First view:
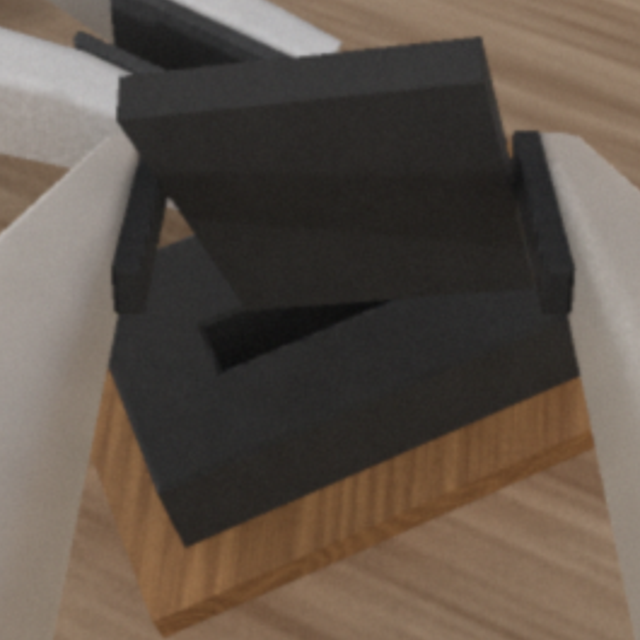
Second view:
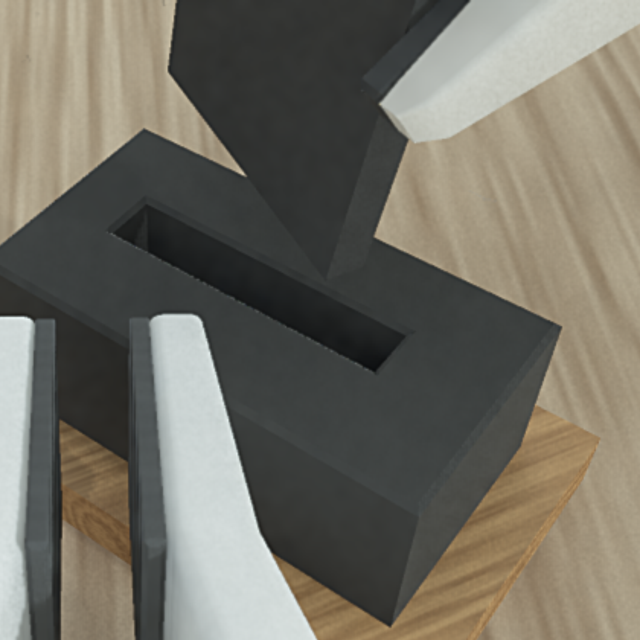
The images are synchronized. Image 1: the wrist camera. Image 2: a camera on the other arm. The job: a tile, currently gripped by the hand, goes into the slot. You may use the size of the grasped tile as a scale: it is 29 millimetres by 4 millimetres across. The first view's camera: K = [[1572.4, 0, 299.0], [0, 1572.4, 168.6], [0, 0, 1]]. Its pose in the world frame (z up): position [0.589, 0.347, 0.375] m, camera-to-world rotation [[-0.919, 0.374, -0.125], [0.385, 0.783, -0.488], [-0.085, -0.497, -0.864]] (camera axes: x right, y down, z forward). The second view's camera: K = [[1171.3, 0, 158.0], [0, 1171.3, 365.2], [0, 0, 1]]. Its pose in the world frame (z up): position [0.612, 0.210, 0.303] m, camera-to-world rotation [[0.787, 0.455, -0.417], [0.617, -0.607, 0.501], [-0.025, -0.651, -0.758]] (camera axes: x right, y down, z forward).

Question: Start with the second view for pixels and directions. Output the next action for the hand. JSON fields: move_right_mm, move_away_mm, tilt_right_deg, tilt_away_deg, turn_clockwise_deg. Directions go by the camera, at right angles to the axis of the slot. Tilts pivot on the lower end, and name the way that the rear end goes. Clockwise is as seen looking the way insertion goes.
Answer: {"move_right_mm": -0.1, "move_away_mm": -5.9, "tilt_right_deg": -7, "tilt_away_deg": 5, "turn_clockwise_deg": -24}
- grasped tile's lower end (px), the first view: (388, 281)
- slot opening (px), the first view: (344, 292)
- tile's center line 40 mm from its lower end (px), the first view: (299, 88)
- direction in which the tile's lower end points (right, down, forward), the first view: [0.22, 0.44, 0.87]
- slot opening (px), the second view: (253, 278)
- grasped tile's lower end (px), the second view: (259, 164)
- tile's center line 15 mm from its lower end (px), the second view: (288, 36)
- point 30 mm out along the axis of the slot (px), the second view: (267, 1)
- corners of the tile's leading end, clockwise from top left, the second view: (167, 73), (202, 62), (362, 267), (324, 282)
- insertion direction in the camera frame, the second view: [0.02, 0.65, 0.76]
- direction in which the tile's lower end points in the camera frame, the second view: [-0.09, 0.57, 0.81]
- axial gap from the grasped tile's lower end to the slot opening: 0.91 cm
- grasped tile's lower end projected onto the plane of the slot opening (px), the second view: (255, 236)
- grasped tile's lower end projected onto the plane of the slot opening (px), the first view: (391, 319)
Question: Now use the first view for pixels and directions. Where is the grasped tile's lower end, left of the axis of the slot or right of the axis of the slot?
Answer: right
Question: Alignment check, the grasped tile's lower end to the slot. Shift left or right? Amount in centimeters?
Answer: left, 0.46 cm
